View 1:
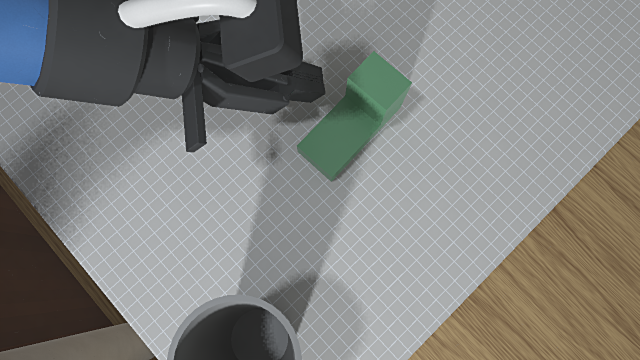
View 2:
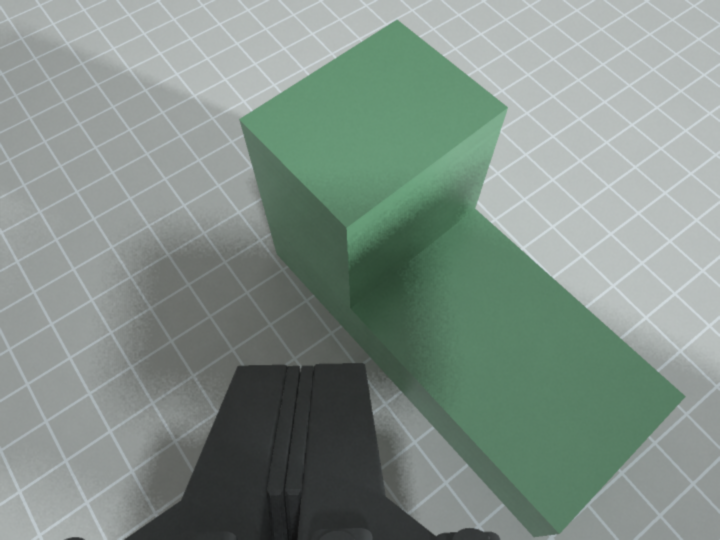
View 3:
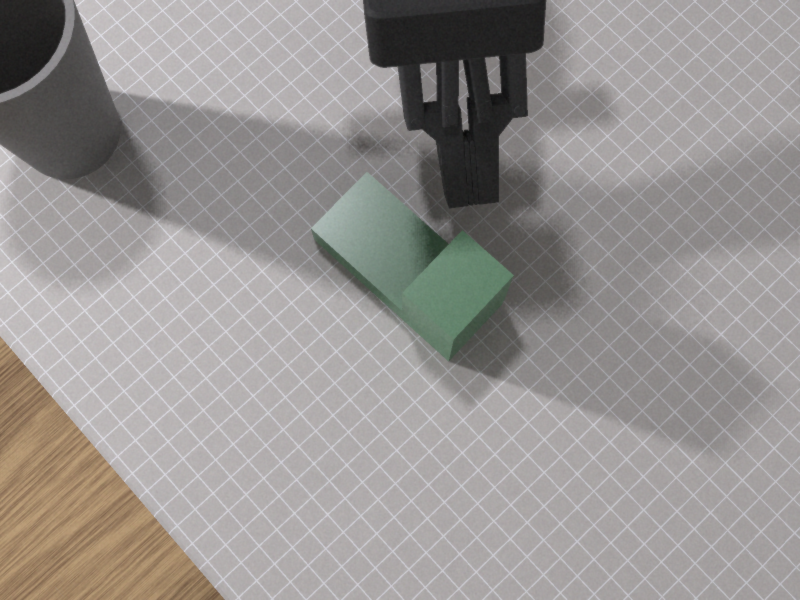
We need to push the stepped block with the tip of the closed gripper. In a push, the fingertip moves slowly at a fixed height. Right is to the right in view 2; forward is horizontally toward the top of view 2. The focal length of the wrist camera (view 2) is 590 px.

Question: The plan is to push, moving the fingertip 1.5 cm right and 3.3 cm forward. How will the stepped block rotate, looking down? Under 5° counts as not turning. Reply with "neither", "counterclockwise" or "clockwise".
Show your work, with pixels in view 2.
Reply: The push goes from [303, 408] to [384, 250].
In view 2, it goes mostly up.
The center of mass is at [424, 262]. Projected to the push's height, it's at [427, 248].
The push's line passes left of the center of mass.
Pushing up, left of the center of mass, turns it clockwise.
Answer: clockwise
